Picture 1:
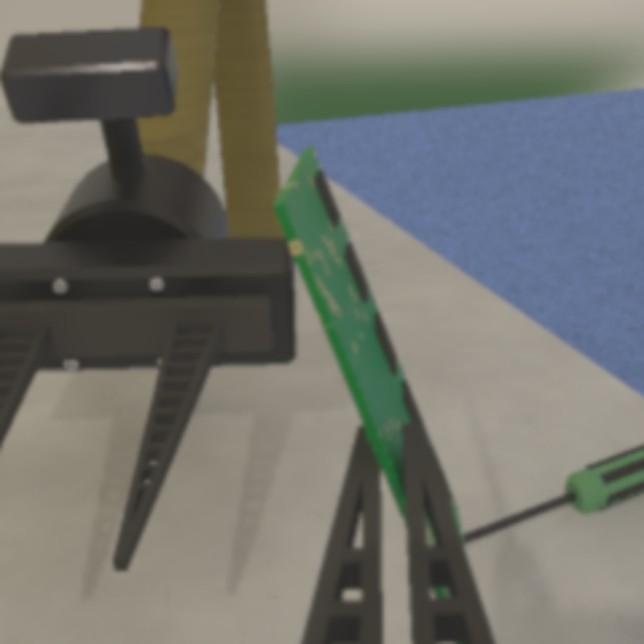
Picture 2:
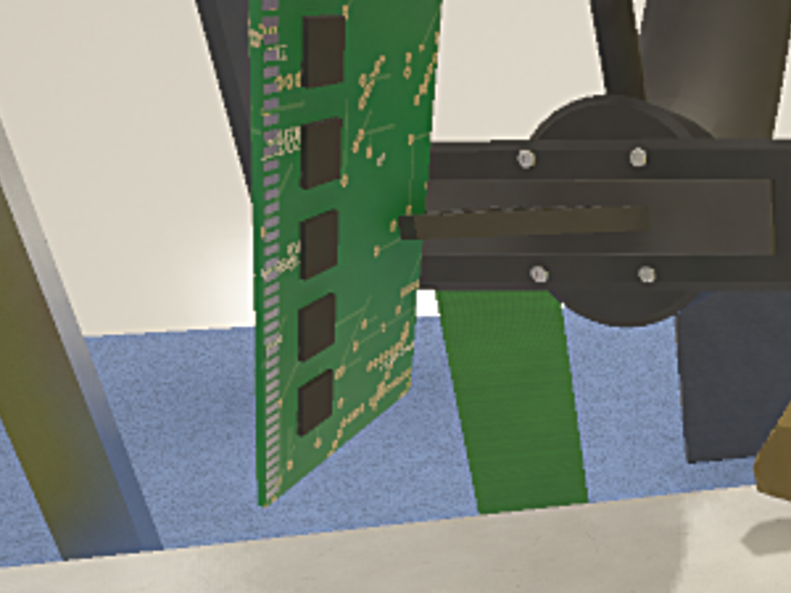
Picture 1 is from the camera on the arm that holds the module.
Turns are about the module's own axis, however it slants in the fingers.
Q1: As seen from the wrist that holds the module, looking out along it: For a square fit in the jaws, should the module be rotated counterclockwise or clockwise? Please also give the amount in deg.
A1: clockwise, 19°
